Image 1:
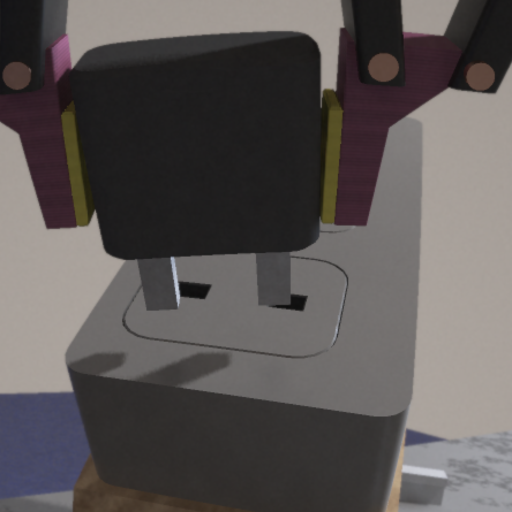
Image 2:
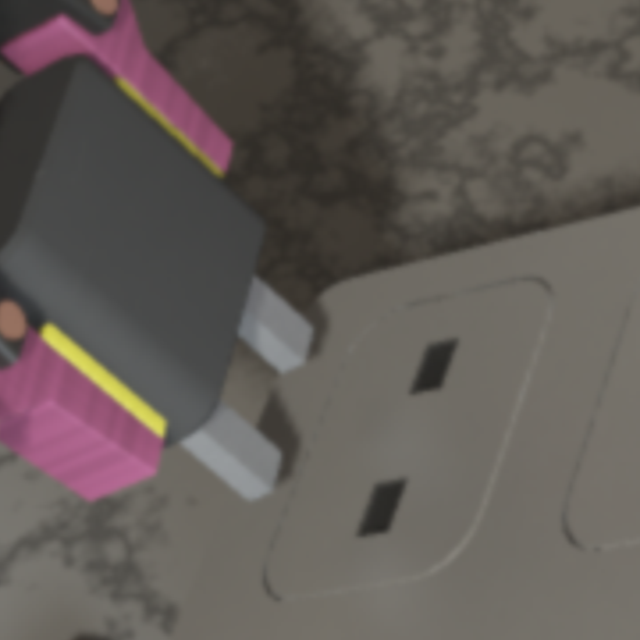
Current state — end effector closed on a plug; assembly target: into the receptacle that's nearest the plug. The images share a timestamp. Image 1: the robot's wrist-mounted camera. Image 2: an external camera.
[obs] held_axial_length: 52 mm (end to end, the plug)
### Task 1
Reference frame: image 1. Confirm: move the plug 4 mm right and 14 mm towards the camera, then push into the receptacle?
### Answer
Not yet. That move goes the wrong way. Turn the plug 13 degrees clockwise, as seen from its rear end. Move the plug 4 mm right and 14 mm away from the camera. Then push it straight in.
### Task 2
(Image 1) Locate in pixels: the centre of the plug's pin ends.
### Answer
(218, 302)
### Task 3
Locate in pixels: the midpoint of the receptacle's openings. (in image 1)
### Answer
(238, 295)
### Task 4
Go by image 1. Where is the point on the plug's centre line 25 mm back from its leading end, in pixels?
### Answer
(207, 191)
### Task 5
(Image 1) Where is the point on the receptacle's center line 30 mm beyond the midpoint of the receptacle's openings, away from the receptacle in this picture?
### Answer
(234, 173)
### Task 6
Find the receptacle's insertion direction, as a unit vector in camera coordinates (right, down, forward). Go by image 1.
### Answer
[0.01, 0.70, 0.72]
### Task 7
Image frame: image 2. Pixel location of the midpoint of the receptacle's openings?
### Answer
(408, 435)
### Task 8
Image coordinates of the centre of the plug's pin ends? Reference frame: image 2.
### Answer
(284, 414)
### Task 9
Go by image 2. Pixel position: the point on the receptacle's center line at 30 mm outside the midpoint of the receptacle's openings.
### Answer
(256, 299)
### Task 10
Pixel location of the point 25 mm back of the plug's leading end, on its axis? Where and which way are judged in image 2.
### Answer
(152, 299)
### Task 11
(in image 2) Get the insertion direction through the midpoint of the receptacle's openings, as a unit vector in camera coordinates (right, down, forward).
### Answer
[0.58, 0.62, 0.53]
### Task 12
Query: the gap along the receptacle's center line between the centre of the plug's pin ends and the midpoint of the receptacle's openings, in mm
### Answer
9
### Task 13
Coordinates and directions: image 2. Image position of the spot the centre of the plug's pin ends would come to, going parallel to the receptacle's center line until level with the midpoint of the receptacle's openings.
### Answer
(326, 451)
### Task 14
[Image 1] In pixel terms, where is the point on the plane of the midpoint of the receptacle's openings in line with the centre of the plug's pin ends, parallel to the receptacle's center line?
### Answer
(220, 336)
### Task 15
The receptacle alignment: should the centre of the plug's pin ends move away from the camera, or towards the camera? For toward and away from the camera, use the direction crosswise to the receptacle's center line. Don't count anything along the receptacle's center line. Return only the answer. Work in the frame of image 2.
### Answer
towards
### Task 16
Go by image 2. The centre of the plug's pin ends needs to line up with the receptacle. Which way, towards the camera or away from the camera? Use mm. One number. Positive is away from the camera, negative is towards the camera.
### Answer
-12
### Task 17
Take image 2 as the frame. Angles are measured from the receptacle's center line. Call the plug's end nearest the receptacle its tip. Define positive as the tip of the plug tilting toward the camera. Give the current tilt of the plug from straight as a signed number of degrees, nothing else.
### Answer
3
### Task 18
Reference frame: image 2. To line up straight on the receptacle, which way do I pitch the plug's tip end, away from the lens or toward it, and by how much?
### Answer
Away from the lens, 3°
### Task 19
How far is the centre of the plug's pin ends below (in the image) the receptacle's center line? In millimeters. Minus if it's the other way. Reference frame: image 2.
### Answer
8
